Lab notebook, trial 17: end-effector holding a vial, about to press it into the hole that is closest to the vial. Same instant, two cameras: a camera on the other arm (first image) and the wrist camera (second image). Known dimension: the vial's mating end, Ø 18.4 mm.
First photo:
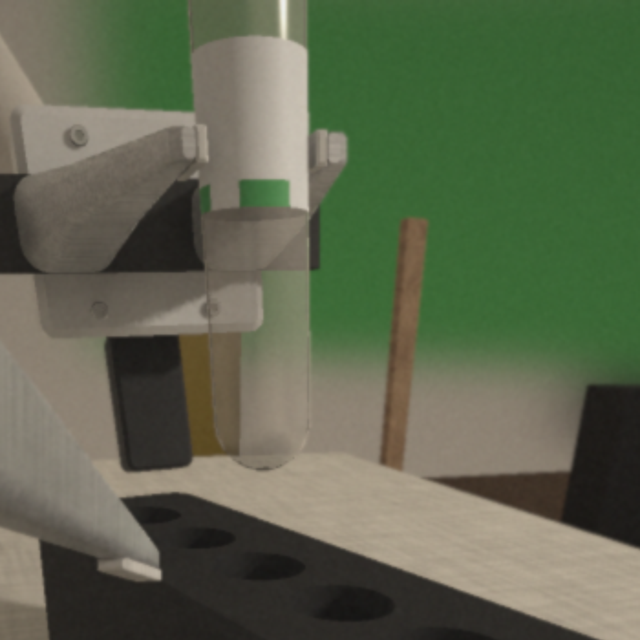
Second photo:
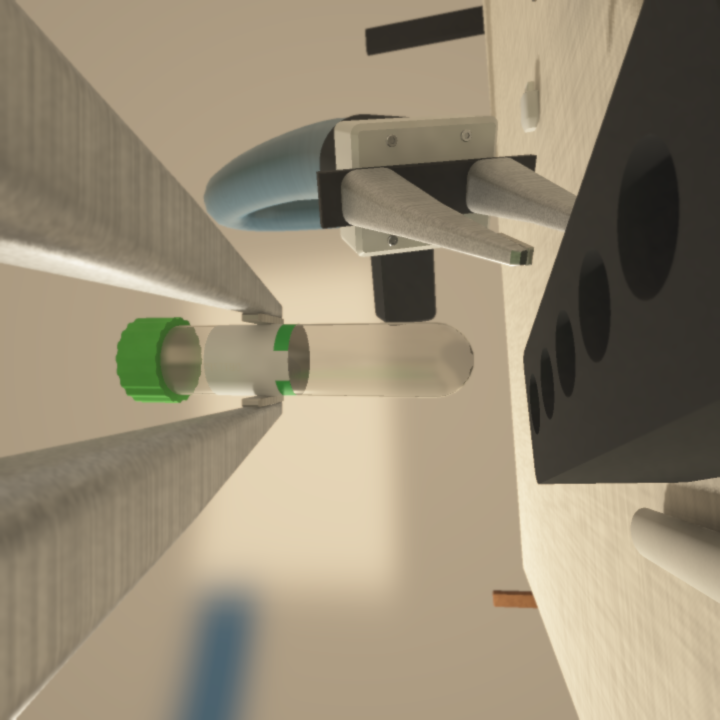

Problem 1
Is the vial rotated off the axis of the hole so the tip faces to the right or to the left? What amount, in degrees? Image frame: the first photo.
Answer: Right, 4°

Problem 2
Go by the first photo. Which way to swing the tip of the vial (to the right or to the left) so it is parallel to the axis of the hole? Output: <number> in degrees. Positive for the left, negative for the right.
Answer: 4

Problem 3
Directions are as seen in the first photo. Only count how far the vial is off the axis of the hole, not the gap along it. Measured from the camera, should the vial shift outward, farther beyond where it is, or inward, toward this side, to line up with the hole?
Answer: Outward

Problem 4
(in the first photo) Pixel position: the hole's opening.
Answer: (257, 565)

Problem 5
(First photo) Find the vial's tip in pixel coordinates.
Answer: (264, 469)

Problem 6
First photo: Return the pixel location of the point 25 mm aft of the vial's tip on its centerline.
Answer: (259, 330)

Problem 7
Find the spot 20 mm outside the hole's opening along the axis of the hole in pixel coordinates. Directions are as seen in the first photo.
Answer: (260, 468)

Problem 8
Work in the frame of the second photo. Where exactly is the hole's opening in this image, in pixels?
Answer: (564, 353)

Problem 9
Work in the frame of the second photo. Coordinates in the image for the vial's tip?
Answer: (473, 359)

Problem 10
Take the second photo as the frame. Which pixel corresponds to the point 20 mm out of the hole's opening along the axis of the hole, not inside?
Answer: (474, 358)

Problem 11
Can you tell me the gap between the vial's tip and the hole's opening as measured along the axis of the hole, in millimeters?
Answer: 20.2 mm

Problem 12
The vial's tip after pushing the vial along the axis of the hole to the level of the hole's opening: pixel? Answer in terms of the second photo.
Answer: (563, 354)

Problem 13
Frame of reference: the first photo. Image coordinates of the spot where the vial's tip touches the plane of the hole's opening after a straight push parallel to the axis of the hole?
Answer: (261, 568)

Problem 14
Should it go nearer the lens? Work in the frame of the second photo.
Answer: Yes

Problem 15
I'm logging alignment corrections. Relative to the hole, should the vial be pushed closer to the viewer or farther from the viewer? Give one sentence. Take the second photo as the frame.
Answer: It should be pushed closer to the viewer.
